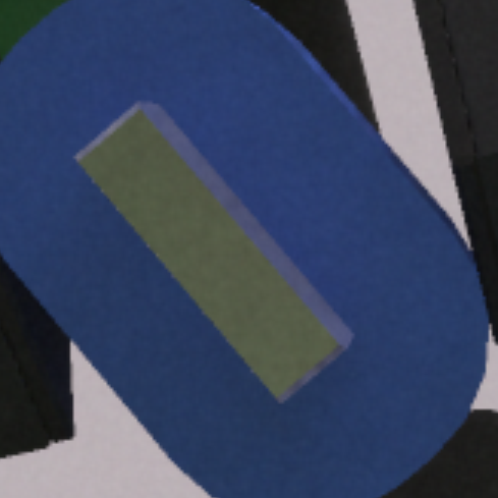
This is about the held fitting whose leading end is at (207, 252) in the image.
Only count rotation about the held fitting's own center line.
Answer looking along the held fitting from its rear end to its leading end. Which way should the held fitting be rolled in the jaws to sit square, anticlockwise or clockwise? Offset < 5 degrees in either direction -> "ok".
Anticlockwise
